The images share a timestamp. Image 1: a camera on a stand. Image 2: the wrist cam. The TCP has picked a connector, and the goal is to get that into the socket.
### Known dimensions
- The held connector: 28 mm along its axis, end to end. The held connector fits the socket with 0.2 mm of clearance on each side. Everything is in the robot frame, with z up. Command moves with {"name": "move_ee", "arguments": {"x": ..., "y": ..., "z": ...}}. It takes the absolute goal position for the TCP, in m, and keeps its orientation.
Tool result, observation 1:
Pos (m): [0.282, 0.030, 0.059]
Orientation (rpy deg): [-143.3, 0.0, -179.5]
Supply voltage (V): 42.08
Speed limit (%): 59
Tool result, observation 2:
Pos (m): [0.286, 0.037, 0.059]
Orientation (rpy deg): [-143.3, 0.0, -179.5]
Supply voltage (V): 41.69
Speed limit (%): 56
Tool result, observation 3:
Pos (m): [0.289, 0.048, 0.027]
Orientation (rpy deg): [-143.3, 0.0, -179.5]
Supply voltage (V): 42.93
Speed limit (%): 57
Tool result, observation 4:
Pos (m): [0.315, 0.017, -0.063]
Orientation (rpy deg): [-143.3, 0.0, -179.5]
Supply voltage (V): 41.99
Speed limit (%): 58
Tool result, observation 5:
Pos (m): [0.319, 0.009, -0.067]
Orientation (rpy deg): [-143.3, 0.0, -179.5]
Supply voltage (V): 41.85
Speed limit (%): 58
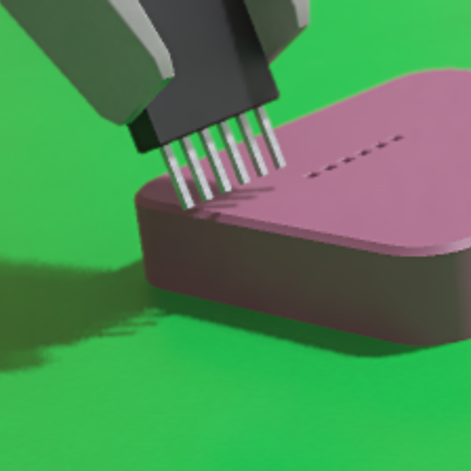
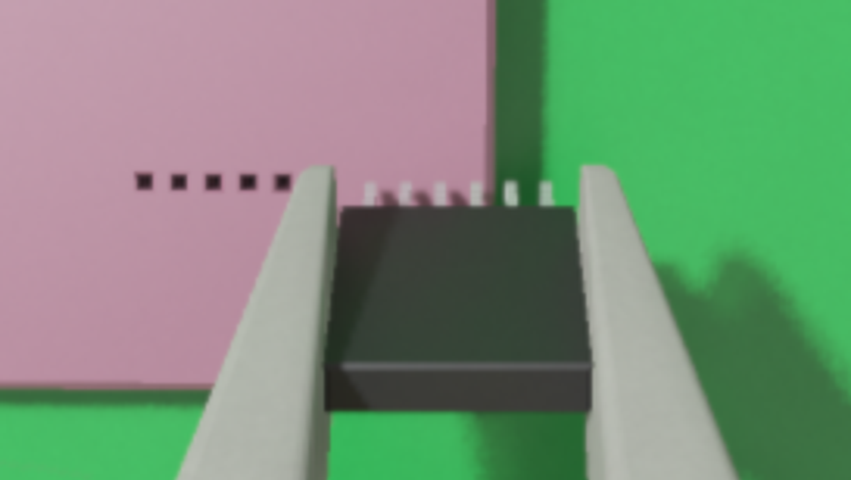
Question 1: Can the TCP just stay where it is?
{"name": "move_ee", "arguments": {"x": 0.319, "y": 0.009, "z": -0.067}}
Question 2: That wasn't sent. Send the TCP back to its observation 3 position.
{"name": "move_ee", "arguments": {"x": 0.289, "y": 0.048, "z": 0.027}}
